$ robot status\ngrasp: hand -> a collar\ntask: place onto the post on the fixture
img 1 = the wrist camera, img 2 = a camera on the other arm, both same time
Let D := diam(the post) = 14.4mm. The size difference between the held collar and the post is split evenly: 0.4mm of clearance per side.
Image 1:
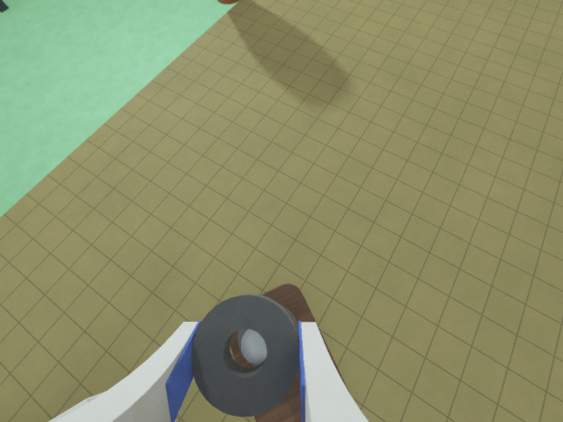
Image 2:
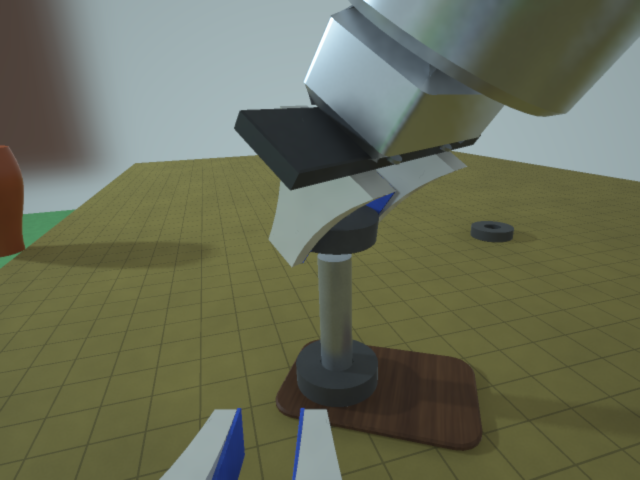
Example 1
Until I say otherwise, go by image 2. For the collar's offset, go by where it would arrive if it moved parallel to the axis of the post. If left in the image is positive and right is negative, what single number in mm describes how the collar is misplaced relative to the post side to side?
+1.7 mm
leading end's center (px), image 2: (329, 234)
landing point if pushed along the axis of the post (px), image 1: (252, 342)
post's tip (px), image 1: (257, 344)
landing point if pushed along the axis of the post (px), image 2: (330, 256)
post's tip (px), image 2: (334, 255)
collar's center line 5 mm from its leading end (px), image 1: (247, 349)
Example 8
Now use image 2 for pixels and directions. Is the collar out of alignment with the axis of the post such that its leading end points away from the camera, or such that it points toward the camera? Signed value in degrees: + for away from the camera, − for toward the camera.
+4
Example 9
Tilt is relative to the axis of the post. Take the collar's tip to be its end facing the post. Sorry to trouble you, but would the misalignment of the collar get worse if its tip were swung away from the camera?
Yes
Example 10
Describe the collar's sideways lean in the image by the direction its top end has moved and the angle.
Right, 5°
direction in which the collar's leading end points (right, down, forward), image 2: [-0.06, 0.91, 0.40]
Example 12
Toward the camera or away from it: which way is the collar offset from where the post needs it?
Toward
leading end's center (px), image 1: (249, 345)
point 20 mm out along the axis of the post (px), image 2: (333, 209)
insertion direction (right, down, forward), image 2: [0.03, 0.94, 0.33]
